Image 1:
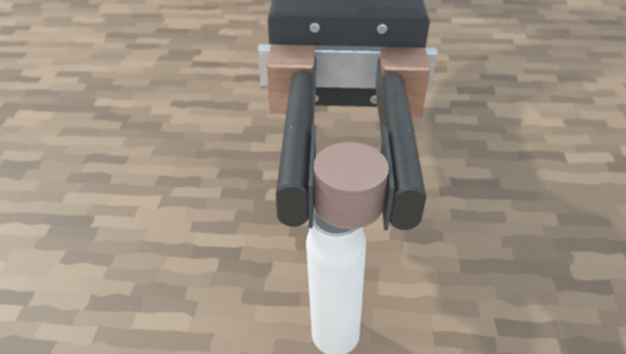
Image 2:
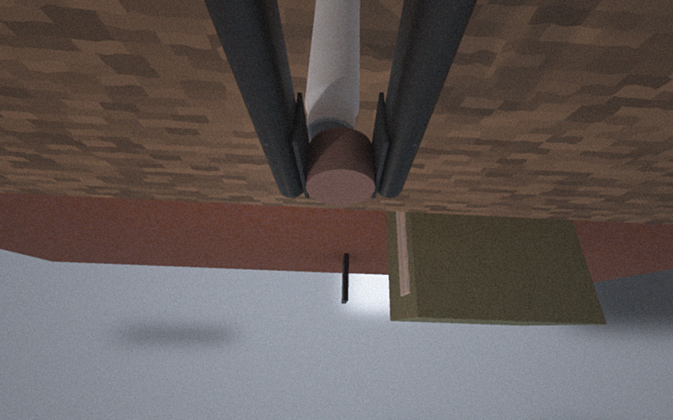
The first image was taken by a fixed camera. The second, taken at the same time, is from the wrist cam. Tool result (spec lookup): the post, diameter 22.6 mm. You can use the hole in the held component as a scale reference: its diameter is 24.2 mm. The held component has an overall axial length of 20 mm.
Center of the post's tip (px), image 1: [336, 216]
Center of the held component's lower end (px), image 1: [348, 203]
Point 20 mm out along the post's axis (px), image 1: [336, 182]
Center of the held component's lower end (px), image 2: [340, 149]
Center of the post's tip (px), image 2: [330, 135]
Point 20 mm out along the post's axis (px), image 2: [328, 173]
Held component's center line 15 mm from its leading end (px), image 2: [340, 178]
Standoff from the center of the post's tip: 8 mm
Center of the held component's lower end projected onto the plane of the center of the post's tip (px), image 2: [341, 135]
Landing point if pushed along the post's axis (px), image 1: [348, 216]
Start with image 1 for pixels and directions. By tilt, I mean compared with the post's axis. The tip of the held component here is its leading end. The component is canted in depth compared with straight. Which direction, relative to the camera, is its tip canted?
Toward the camera
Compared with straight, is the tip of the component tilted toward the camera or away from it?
The tip is tilted 2.9° toward the camera.
